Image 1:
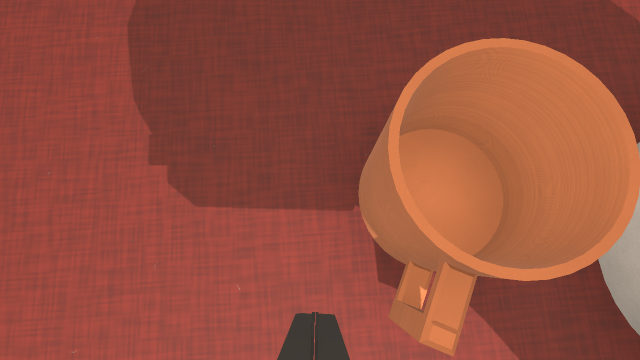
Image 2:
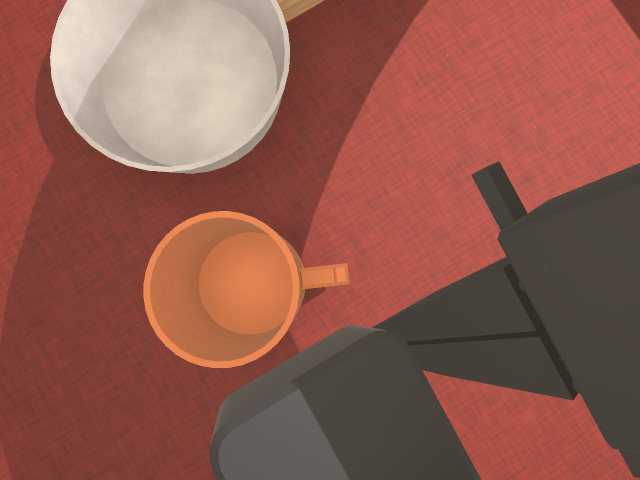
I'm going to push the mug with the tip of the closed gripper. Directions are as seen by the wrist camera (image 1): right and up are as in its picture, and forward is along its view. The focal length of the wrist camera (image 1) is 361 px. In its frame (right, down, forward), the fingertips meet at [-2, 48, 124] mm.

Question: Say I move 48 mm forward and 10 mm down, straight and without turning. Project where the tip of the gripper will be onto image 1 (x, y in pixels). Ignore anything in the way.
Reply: [315, 304]

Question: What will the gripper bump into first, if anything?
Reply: Nothing

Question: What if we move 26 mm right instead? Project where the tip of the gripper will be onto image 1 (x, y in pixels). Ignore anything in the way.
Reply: [389, 321]

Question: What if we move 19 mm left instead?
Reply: [260, 321]

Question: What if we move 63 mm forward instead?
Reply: [316, 273]

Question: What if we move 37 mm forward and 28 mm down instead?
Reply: [316, 352]

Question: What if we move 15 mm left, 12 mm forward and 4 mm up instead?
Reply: [275, 296]

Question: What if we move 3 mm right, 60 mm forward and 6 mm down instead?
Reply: [322, 286]
